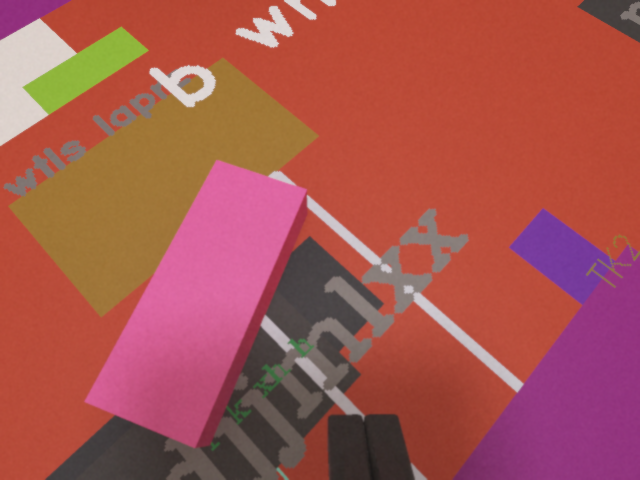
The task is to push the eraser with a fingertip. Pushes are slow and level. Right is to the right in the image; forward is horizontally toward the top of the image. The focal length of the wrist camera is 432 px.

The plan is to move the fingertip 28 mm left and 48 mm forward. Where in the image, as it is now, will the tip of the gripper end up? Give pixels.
(239, 212)

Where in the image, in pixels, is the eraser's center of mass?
(213, 293)

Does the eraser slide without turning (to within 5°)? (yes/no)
no
